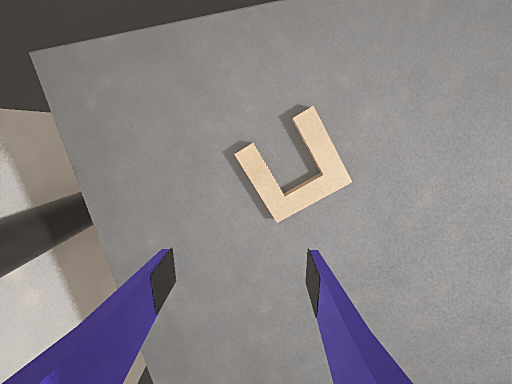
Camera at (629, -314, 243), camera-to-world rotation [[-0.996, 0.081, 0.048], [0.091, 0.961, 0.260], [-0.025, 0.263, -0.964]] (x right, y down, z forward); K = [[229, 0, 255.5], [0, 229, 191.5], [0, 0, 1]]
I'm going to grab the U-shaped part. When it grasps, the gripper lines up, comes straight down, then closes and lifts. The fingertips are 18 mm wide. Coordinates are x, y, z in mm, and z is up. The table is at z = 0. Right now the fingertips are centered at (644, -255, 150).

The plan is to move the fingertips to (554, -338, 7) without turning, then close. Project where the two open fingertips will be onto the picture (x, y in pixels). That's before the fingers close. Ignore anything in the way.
(305, 97) and (369, 96)

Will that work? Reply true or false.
false

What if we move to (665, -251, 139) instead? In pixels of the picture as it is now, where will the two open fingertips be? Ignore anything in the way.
(144, 261) and (261, 262)

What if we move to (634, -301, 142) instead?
(184, 161) and (321, 161)
